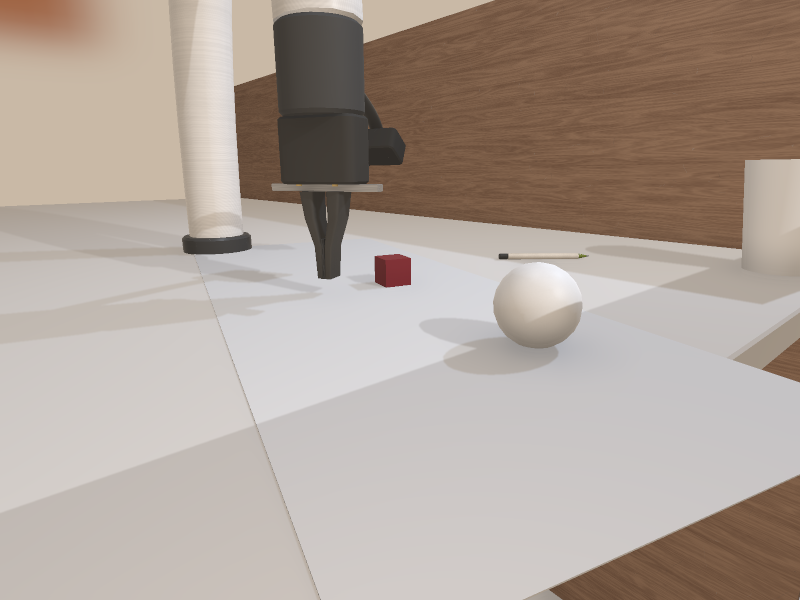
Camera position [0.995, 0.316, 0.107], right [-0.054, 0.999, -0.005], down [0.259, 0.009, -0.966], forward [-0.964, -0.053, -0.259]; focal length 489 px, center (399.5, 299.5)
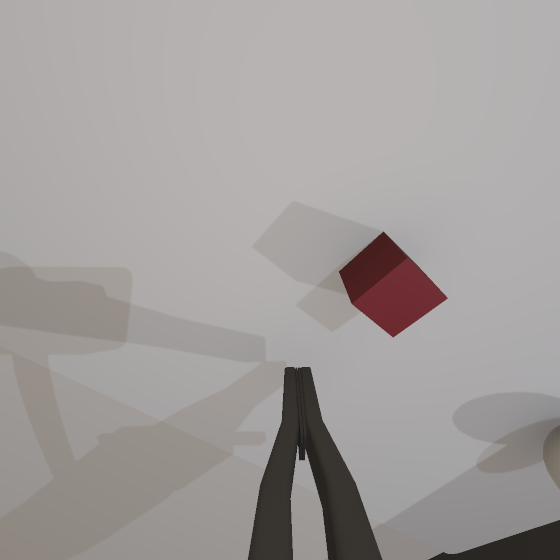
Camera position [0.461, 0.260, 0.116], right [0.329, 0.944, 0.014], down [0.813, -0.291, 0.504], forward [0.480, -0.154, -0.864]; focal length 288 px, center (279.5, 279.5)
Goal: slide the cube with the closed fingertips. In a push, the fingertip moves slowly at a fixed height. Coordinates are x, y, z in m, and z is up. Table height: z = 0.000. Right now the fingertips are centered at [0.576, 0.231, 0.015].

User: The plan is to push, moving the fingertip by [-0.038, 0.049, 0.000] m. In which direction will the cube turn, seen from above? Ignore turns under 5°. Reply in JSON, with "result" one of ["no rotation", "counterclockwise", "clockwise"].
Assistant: {"result": "no rotation"}
